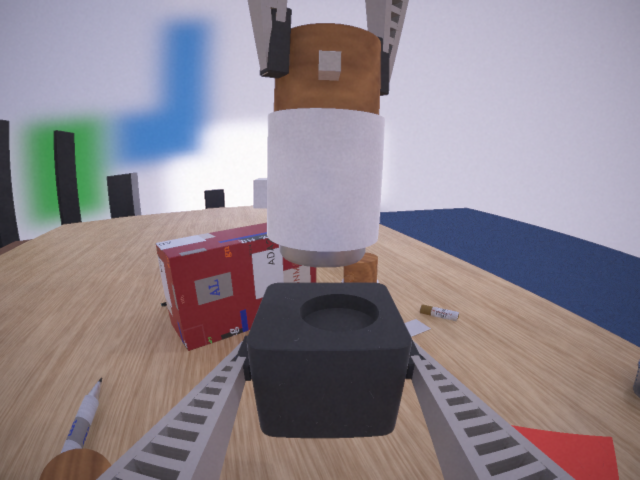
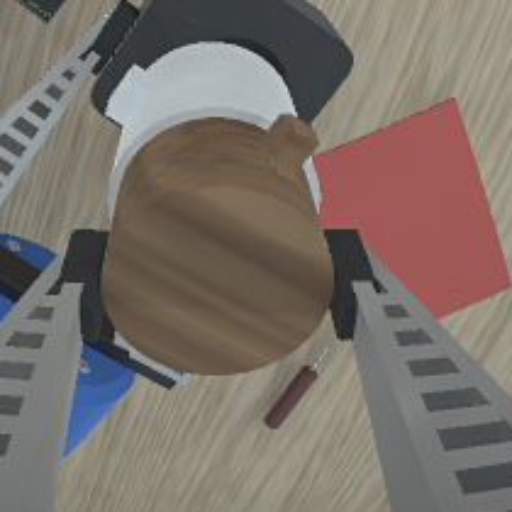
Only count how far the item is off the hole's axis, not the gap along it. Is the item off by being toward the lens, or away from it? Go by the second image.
Toward the lens, 3 mm.
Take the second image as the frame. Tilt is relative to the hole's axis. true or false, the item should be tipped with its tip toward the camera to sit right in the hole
false
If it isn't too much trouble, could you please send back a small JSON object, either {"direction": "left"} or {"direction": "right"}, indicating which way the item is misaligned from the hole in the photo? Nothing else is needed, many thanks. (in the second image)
{"direction": "left"}
